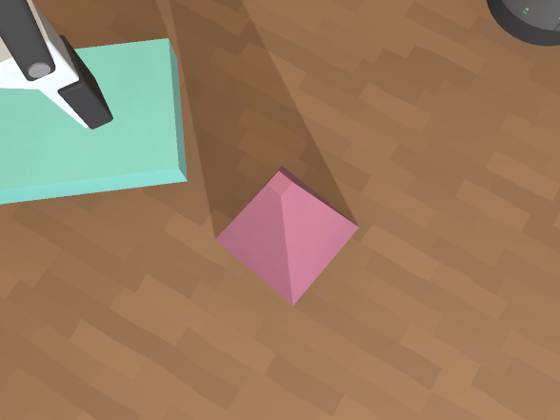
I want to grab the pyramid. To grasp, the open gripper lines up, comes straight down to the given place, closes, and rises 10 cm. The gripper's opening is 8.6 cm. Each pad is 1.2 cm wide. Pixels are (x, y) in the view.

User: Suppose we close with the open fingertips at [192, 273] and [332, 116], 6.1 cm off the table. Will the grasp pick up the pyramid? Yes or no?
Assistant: Yes
